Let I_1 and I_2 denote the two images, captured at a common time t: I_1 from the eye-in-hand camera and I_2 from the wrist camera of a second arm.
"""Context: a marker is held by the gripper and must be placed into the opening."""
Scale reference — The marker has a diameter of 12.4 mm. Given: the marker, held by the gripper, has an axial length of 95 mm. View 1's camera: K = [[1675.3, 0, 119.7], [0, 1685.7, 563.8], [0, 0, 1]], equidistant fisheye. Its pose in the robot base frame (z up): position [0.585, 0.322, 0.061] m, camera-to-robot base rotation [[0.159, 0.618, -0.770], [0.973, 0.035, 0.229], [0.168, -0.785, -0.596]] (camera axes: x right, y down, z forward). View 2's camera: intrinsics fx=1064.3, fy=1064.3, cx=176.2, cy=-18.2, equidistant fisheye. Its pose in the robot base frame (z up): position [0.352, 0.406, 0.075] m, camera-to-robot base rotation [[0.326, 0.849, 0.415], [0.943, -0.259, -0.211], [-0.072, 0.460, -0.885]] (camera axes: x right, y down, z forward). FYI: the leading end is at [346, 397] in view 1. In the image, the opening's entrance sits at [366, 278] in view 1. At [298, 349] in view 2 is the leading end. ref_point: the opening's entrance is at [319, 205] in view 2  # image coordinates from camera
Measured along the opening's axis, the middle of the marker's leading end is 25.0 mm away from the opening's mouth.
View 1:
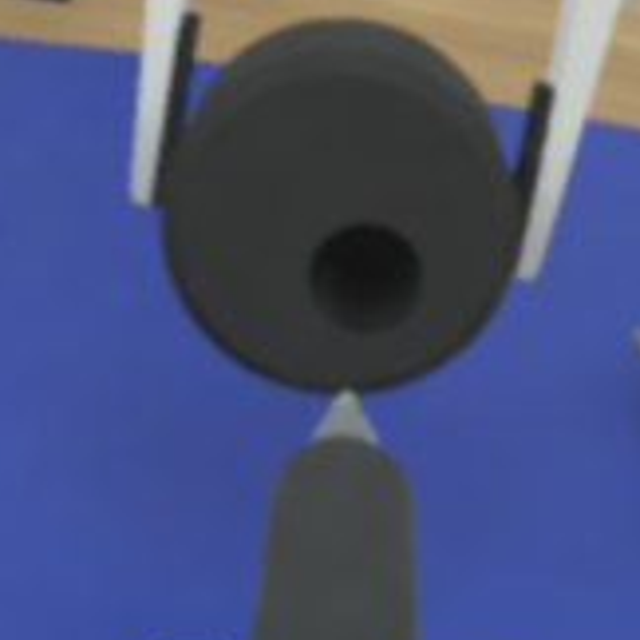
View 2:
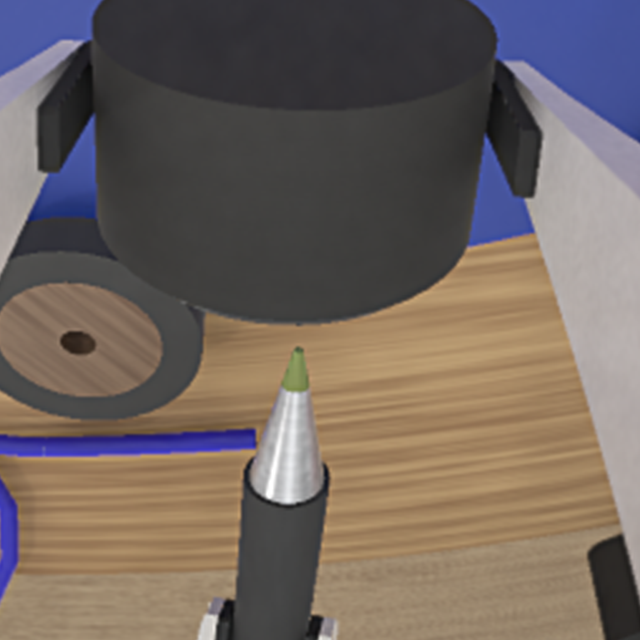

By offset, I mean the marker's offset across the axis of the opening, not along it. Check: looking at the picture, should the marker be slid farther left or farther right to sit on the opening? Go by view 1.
Farther right
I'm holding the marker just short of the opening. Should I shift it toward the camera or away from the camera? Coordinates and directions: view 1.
I should shift it toward the camera.
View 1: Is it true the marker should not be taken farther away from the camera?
Yes
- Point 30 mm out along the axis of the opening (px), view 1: [364, 376]
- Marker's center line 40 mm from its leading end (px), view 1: [337, 591]
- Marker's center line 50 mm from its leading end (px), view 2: [275, 585]
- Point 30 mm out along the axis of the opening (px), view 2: [302, 401]
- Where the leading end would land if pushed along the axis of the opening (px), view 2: [311, 185]
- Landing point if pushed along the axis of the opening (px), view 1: [349, 314]
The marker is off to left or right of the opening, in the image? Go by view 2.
Left
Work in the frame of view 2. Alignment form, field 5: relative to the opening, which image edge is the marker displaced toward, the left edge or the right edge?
Left edge
